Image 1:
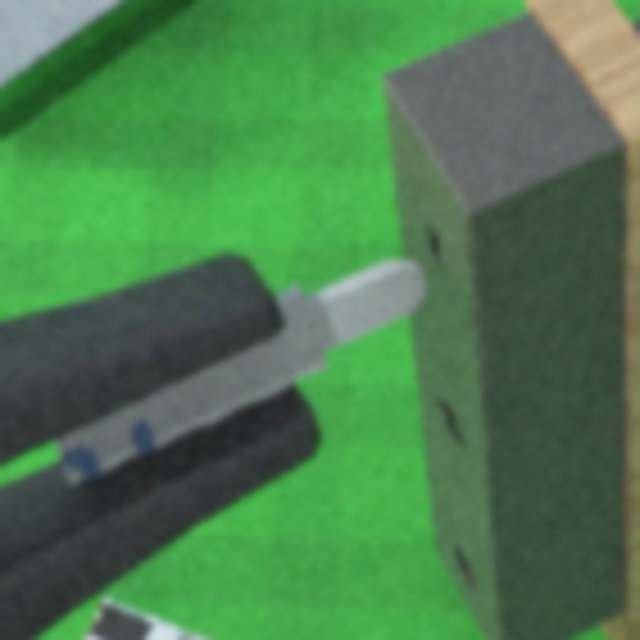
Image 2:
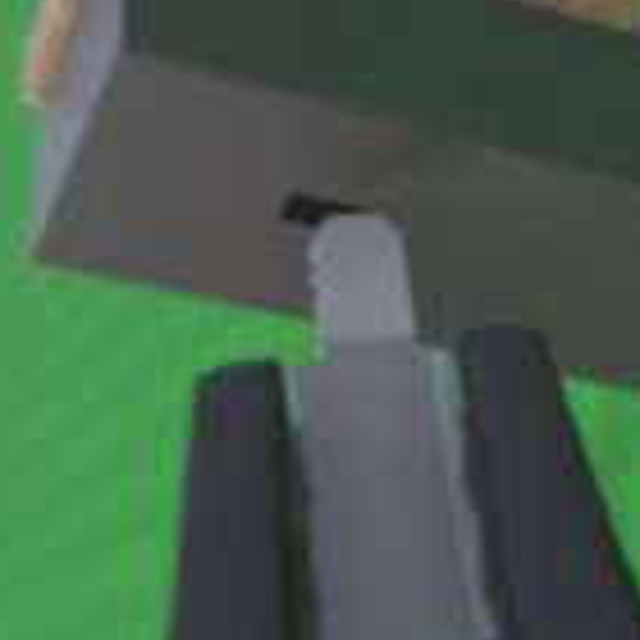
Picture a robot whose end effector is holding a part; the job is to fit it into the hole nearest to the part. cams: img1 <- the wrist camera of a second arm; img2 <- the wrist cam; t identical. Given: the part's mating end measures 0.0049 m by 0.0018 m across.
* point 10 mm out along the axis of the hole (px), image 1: (338, 289)
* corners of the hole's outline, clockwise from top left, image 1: (427, 219), (438, 237), (442, 271), (431, 253)
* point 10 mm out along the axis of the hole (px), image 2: (341, 344)

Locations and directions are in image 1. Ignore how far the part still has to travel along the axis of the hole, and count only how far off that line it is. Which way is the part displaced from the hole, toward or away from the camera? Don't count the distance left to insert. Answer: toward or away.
toward

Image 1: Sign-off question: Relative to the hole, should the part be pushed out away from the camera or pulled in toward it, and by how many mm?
Out away from the camera, 1 mm
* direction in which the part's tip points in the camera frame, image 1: [0.91, -0.35, 0.22]
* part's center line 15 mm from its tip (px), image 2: (378, 431)
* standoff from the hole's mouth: 3 mm
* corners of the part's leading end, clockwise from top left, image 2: (328, 217), (376, 213), (376, 226), (328, 230)
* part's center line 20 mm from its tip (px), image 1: (224, 366)

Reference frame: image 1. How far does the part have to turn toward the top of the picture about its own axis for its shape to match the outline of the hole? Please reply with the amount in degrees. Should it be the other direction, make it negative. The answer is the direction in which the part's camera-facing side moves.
-24
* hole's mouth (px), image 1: (434, 245)

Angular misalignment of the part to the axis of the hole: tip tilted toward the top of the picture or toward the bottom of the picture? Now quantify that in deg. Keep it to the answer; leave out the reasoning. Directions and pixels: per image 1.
0 deg
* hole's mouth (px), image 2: (327, 215)
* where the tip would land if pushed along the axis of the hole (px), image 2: (348, 191)
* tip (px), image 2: (352, 221)

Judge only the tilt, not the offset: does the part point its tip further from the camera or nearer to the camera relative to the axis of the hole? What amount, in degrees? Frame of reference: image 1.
0 deg
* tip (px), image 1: (421, 276)
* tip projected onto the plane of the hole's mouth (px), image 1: (445, 265)
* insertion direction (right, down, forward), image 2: [-0.11, -0.59, 0.80]

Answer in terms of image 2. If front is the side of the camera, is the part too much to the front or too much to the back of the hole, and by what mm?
Too much to the front, 2 mm.

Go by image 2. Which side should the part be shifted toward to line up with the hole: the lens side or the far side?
the far side
